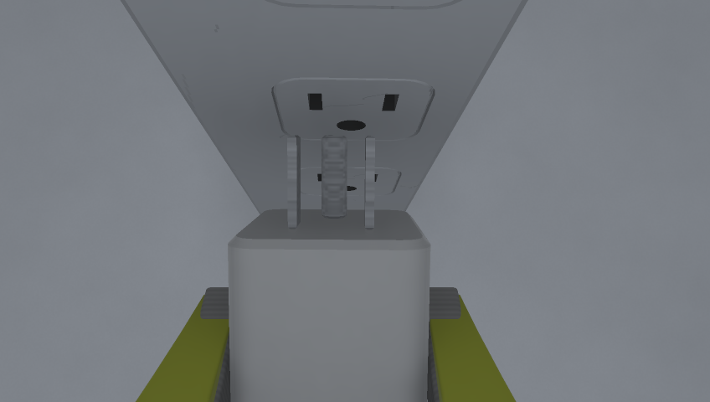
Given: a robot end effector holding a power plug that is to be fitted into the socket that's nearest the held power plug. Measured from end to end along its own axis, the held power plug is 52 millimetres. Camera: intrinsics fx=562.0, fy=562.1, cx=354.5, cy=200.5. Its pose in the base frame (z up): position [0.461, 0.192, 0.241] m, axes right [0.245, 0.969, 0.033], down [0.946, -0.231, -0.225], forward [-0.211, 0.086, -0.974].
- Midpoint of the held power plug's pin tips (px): [333, 135]

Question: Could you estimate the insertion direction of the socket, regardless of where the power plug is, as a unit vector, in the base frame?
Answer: [-0.97, 0.24, 0.00]

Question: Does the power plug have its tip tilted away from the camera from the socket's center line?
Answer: No
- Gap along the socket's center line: 4.2 mm
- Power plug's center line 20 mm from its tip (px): [332, 247]
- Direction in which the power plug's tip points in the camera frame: [0.01, -0.99, -0.12]
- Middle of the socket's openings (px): [352, 113]

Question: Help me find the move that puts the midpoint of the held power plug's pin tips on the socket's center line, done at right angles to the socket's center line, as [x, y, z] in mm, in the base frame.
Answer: [0.8, 3.2, -0.3]
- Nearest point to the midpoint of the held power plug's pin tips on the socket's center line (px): [352, 136]

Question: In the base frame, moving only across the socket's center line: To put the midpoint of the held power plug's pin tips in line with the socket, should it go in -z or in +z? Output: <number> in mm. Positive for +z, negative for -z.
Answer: -0.3
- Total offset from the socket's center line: 3.3 mm
